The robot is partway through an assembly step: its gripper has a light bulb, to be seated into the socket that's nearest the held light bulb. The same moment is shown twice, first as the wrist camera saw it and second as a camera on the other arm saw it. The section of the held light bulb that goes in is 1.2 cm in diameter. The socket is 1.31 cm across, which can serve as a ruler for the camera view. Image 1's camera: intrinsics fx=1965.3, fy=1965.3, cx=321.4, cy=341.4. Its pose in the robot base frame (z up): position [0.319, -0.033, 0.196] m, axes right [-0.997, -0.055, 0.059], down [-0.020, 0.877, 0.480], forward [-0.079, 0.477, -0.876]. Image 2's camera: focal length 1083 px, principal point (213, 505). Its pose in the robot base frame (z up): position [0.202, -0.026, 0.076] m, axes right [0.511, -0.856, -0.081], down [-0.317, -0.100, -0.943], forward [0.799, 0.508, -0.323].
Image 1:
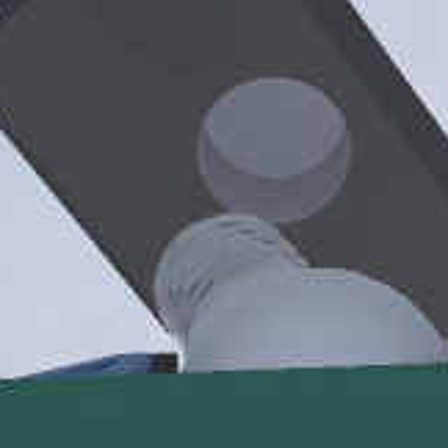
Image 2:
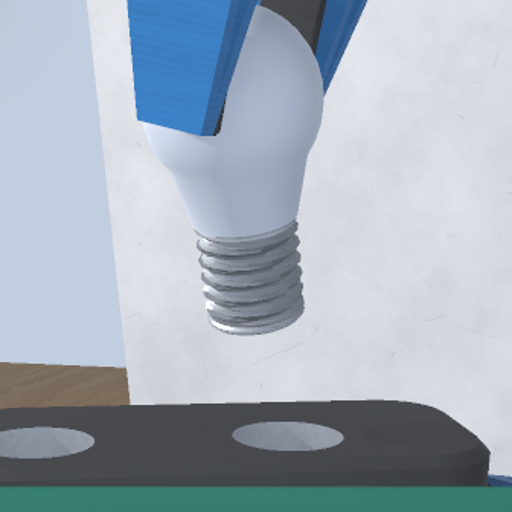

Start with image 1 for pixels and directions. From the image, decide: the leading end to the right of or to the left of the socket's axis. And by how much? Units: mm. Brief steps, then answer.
Leading end at (223, 280), socket at (274, 151)
Gap along the axis ≈ 13.0 mm
Pushed straight in, it lands at (227, 223)
Its miss has a component of 43.6 px left
Scale that way ≈ 11.74 px/mm
Offset = 43.6 / 11.74 = 3.7 mm
Answer: 3.7 mm left
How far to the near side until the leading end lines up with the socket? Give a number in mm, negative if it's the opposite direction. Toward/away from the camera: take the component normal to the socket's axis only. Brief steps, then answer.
Image 1: leading end at (223, 280), socket at (274, 151)
Image 2: leading end at (256, 315), socket at (287, 435)
Let g be the gap along the axis, d the offset away from image 1's camera, and s the offset to the right in image 1
s ≈ -3.7 mm
In image 1 it looks 10.3 mm out along the axis: 0.32 g + 0.95 d + 0.03 s = 10.3
In image 2 it looks 14.2 mm out along the axis: 0.96 g + 0.12 d - 0.23 s = 14.2
Solving: g = 13.1 mm, d = 6.6 mm
Answer: 6.6
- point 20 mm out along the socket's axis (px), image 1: (273, 236)
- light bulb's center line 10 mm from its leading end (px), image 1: (258, 328)
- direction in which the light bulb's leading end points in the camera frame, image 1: [-0.31, -0.39, 0.87]
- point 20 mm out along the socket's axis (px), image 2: (293, 261)
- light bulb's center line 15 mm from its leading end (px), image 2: (242, 191)
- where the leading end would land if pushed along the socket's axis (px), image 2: (253, 421)
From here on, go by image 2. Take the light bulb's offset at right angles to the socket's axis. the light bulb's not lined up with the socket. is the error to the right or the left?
to the left
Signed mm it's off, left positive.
4.1 mm
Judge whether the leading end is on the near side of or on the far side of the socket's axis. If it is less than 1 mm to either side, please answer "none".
far side
